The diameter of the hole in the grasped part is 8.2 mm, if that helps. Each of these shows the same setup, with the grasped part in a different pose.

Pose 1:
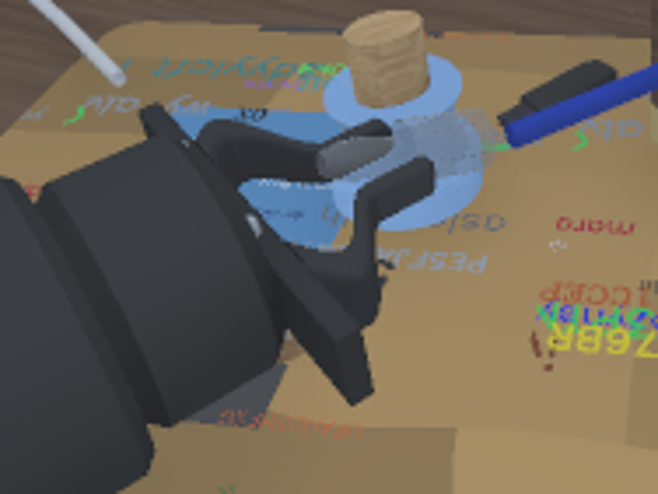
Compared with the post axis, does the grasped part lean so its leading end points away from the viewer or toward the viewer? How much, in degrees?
away, 9°
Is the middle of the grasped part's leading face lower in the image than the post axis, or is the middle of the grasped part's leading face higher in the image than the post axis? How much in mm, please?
higher, 3 mm
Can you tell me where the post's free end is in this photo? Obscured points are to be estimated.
[510, 137]
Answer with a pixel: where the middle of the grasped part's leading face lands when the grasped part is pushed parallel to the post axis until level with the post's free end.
[517, 123]

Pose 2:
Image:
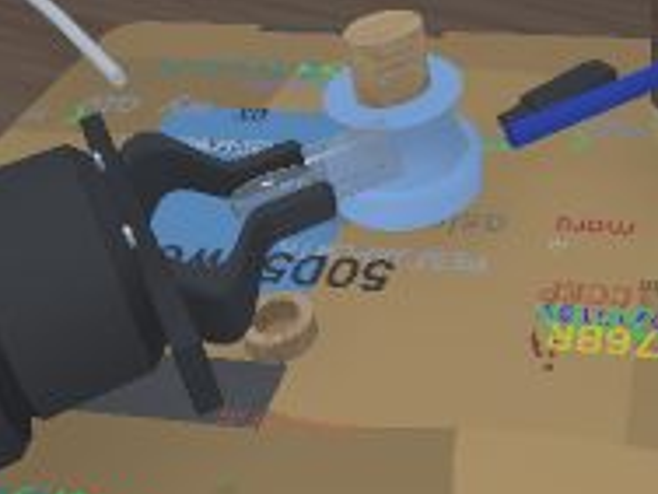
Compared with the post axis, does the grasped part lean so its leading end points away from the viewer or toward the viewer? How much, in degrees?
toward, 15°
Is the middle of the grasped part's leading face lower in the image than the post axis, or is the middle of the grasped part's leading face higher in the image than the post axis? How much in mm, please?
higher, 10 mm
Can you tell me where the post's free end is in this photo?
[510, 137]
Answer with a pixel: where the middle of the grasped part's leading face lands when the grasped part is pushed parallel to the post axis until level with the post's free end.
[495, 105]

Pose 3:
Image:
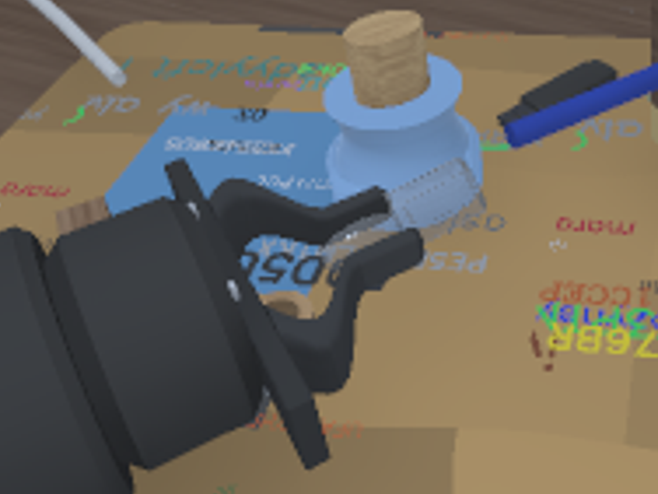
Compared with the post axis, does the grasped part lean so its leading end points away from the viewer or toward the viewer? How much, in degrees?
toward, 11°
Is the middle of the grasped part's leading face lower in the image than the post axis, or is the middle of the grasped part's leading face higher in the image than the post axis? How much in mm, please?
lower, 8 mm
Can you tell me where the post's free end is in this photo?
[510, 137]
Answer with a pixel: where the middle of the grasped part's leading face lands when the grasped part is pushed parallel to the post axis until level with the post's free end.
[520, 163]

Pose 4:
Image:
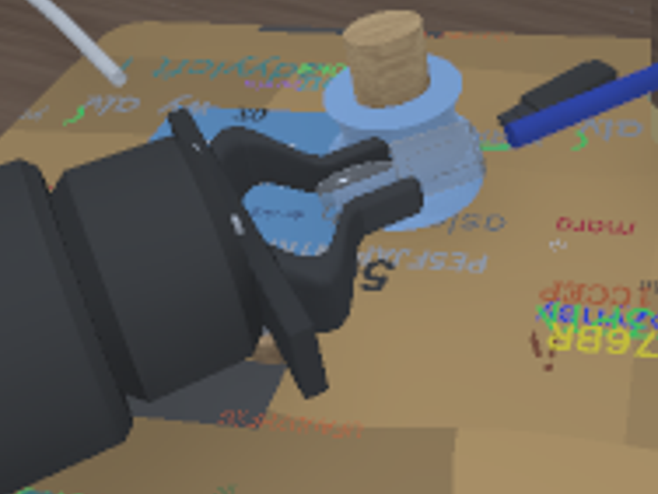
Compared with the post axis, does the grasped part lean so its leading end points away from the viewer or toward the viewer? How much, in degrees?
toward, 13°
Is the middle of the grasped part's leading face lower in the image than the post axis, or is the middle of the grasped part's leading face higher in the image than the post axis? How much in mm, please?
higher, 1 mm
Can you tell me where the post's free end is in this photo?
[510, 137]
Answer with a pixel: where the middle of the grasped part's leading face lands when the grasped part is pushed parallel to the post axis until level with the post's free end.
[507, 135]

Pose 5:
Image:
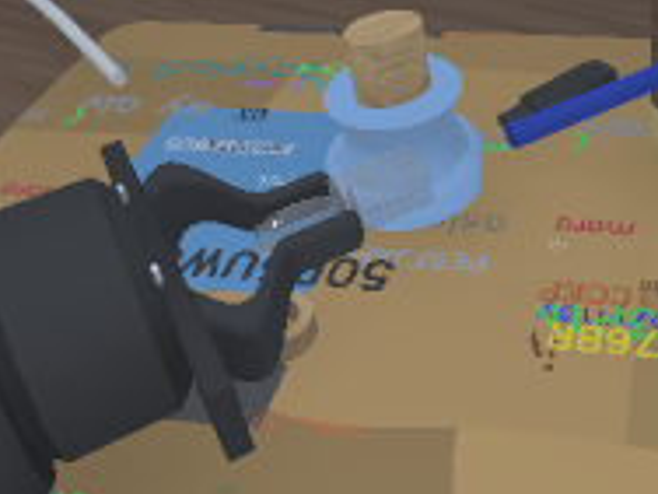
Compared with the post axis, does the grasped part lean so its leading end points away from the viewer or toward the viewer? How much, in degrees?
0°
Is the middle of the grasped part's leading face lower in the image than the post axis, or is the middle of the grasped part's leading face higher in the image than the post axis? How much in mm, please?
0 mm
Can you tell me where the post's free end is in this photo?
[510, 137]
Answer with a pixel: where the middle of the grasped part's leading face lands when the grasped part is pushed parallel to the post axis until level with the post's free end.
[510, 137]

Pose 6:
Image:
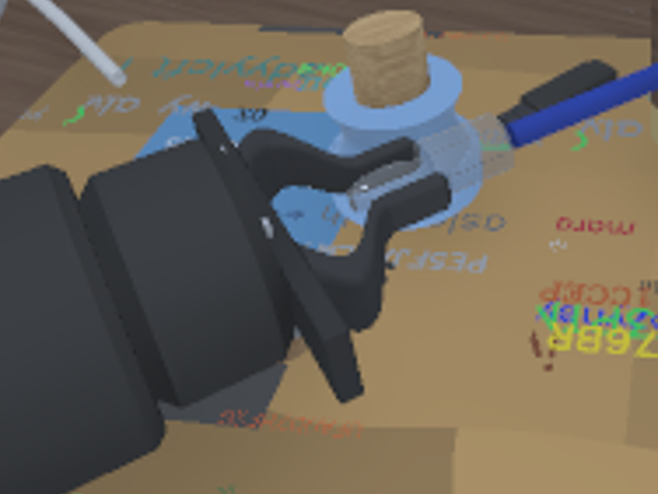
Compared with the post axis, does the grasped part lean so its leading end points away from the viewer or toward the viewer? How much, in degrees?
0°
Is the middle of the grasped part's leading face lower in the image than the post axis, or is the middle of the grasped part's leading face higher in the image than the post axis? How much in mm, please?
0 mm
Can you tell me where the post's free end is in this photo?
[510, 137]
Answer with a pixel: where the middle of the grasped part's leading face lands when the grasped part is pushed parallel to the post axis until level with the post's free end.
[510, 136]

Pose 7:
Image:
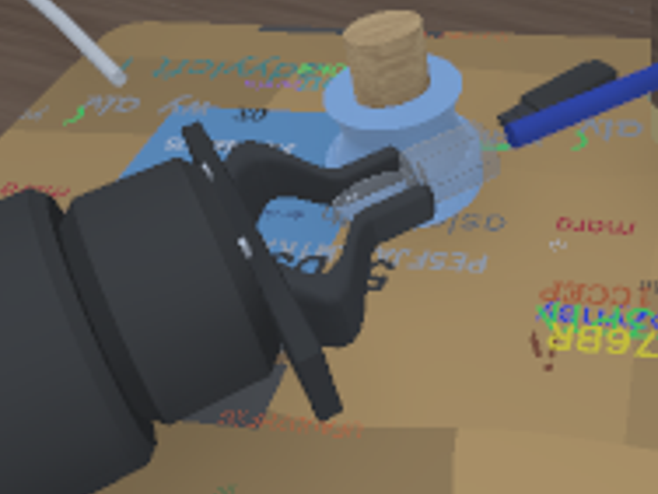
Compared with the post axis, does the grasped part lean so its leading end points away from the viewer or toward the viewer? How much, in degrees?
toward, 3°
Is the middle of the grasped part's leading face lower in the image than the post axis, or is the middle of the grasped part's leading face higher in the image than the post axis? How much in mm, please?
0 mm
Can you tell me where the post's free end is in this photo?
[510, 137]
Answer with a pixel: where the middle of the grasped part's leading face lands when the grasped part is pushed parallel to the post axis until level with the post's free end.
[511, 137]

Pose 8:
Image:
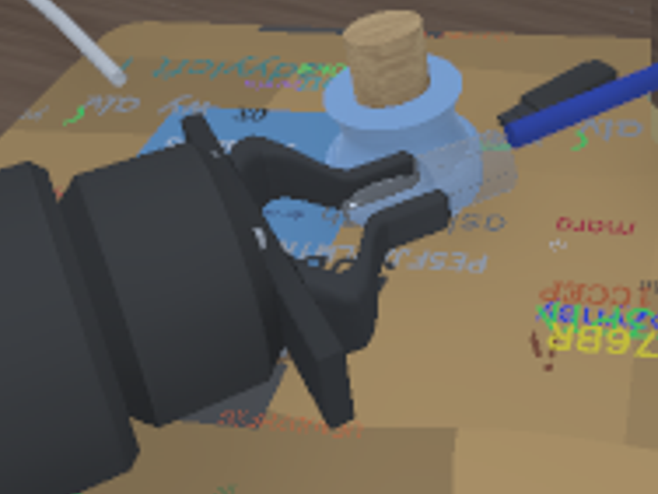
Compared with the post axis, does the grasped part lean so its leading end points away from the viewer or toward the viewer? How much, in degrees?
away, 3°
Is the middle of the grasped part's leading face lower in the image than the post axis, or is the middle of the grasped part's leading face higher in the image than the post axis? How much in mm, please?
lower, 5 mm
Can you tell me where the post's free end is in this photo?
[510, 137]
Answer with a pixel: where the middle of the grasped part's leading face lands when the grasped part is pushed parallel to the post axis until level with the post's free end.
[528, 148]
